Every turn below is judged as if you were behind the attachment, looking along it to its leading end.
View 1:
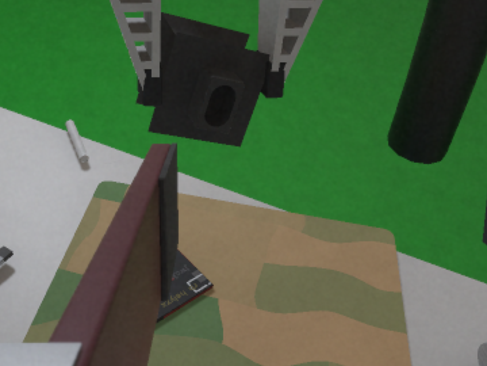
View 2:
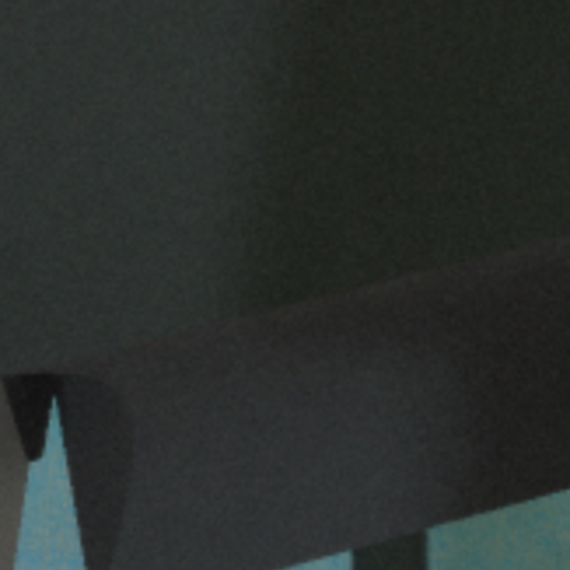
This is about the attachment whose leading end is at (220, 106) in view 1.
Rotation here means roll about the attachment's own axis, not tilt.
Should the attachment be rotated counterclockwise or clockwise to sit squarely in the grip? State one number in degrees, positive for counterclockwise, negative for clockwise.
-16.0
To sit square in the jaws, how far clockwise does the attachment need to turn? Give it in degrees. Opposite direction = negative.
+16.0
